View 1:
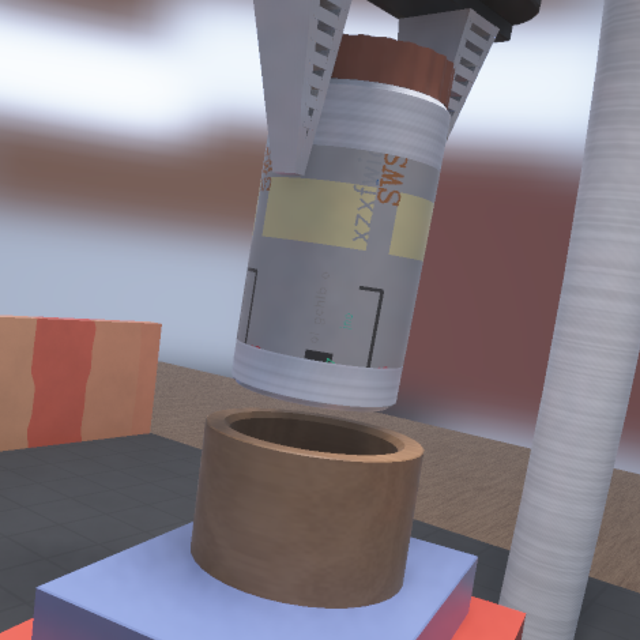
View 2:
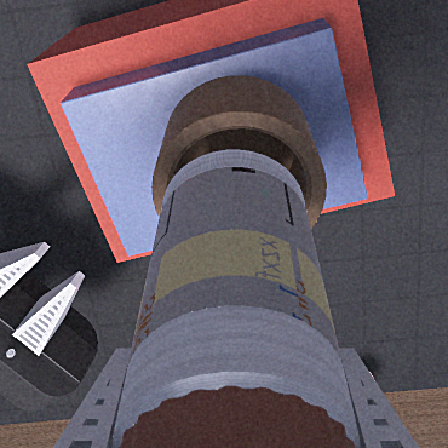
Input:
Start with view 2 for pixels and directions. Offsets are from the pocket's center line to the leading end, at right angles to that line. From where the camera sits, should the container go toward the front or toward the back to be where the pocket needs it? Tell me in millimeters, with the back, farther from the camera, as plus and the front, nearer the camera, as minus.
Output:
+1.0 mm

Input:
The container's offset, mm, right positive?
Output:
-2.5 mm

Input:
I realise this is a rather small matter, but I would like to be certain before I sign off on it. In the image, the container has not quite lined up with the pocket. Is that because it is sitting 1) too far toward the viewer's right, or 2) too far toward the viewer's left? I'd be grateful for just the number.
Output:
2

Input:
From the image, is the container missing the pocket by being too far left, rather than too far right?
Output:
Yes

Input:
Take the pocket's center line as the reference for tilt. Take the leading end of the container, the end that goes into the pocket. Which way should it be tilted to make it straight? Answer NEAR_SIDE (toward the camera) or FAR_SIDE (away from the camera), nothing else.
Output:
FAR_SIDE

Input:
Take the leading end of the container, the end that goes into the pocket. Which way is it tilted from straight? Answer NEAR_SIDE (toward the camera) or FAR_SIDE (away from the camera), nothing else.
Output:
NEAR_SIDE
